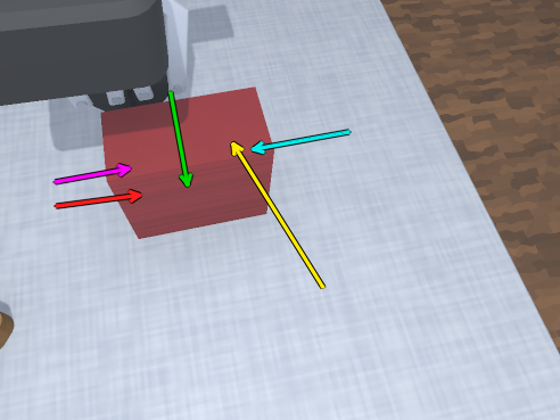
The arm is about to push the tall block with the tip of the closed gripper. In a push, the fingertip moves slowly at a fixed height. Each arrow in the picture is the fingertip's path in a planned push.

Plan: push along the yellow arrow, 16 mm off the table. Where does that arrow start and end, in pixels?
From (322, 286) to (233, 143)

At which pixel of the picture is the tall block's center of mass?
(192, 168)

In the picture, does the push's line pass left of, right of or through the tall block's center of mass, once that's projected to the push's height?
Right of it

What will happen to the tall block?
It slides, and turns counterclockwise by about 60° (seen from above).
